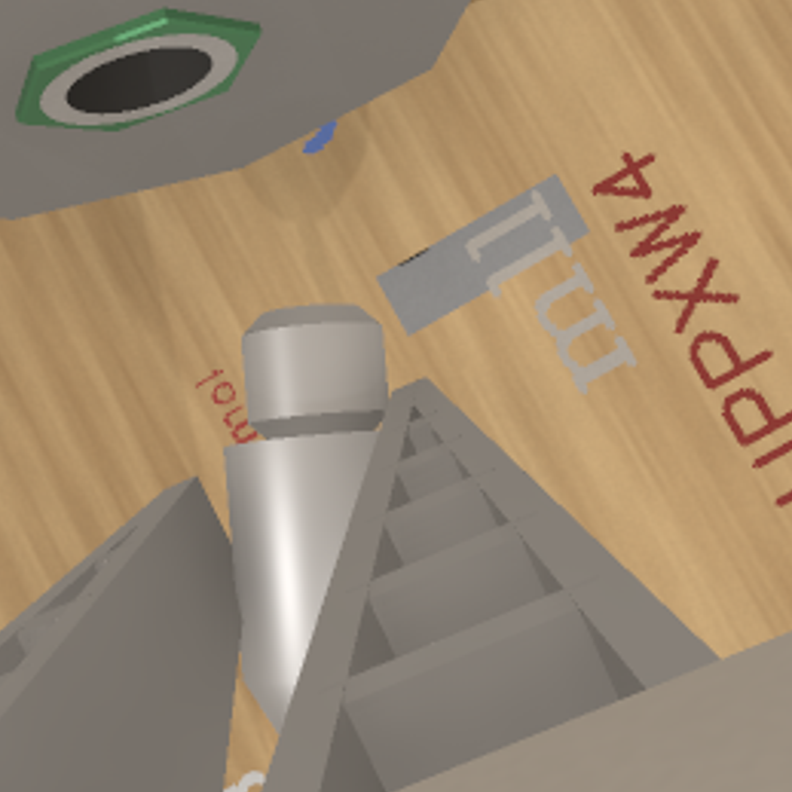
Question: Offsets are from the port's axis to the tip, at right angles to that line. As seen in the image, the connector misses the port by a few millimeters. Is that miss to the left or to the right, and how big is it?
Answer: To the right, 10.1 mm
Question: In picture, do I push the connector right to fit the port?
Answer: No
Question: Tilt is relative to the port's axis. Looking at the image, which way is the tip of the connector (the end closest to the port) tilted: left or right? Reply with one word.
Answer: right
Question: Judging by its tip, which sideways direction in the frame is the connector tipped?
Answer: Right
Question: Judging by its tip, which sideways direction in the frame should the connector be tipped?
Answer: Left
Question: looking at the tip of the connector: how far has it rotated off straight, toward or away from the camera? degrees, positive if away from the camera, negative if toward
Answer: -5.7°
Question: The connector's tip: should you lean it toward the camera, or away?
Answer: away
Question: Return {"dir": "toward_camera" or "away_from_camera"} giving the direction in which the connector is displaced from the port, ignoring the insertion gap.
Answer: {"dir": "away_from_camera"}
